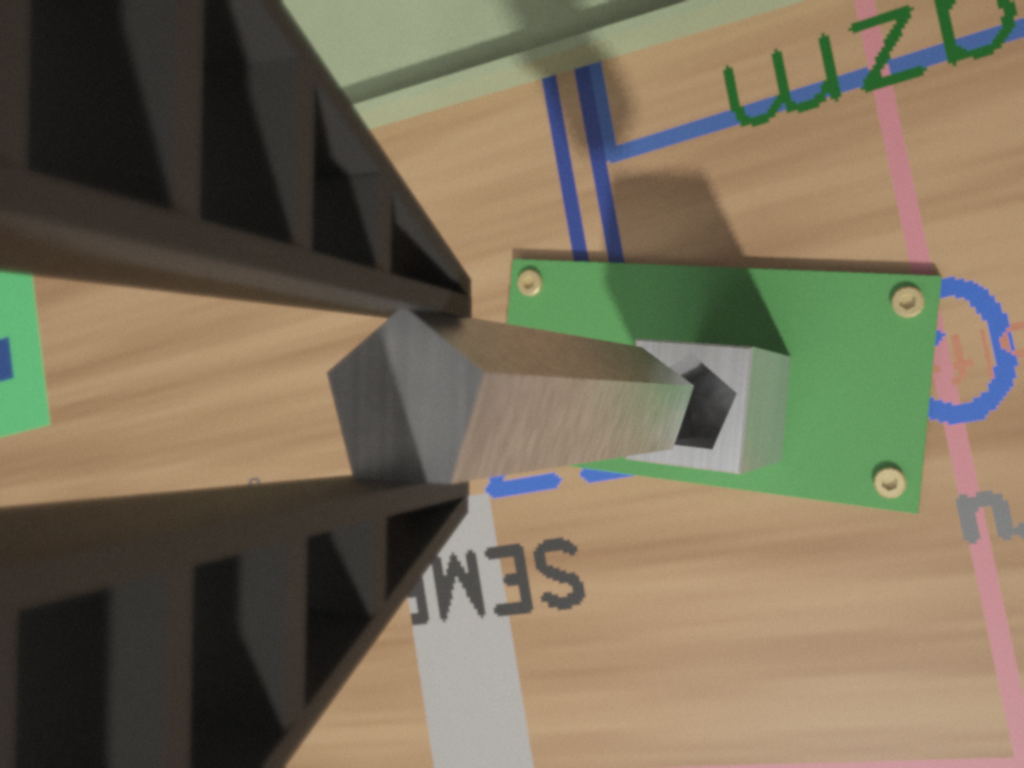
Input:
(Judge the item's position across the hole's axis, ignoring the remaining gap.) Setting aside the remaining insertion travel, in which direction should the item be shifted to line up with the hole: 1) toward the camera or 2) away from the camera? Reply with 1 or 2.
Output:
1
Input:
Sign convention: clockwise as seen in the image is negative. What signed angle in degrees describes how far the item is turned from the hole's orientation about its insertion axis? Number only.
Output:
4.8
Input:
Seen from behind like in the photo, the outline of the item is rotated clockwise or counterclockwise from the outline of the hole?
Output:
counterclockwise
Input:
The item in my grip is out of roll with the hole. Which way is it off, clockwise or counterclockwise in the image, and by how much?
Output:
Counterclockwise, by 4.8°.
